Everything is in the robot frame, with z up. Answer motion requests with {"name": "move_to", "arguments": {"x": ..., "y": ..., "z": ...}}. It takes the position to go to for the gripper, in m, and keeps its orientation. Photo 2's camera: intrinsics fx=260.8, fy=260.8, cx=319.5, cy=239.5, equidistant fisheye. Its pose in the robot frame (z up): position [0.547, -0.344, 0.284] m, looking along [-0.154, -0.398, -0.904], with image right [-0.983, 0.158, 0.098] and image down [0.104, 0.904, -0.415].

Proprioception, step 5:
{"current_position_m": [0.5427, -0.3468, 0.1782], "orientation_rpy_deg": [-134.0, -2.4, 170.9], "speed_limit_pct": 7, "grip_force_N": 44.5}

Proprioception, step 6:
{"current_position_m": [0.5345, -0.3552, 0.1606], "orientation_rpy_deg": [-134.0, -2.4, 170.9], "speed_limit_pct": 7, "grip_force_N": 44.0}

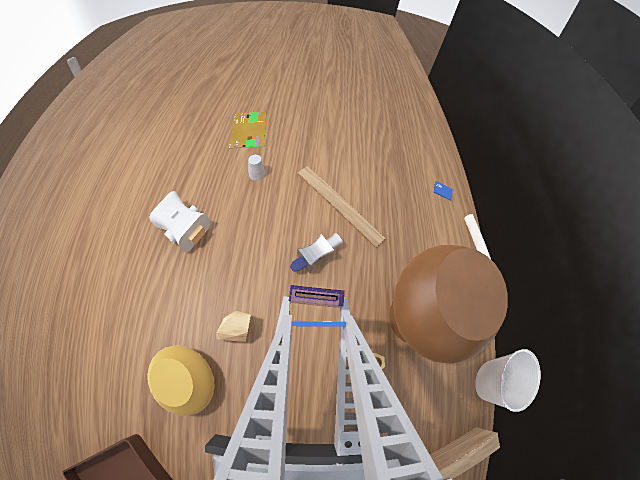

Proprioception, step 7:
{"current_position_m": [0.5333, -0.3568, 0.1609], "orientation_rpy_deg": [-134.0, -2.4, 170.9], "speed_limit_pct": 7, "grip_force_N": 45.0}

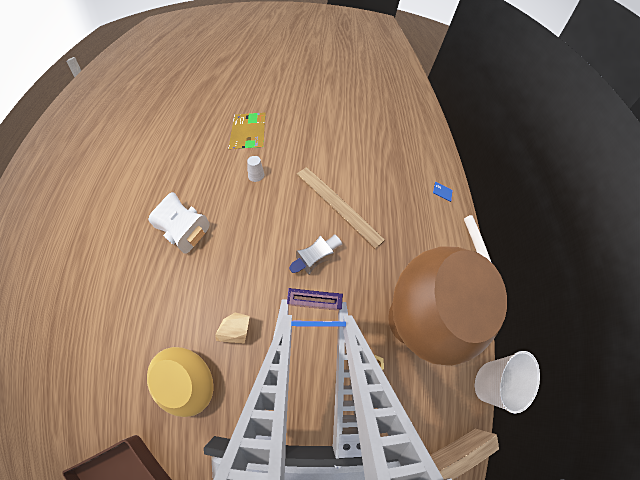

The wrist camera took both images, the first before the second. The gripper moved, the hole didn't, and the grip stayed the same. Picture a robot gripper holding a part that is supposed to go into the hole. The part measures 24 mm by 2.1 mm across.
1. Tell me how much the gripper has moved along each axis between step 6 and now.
[-0.0012, -0.0016, 0.0003]

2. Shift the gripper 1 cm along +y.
{"name": "move_to", "arguments": {"x": 0.5333, "y": -0.3468, "z": 0.1609}}

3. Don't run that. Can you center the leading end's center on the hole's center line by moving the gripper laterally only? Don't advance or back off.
{"name": "move_to", "arguments": {"x": 0.5317, "y": -0.3701, "z": 0.1627}}
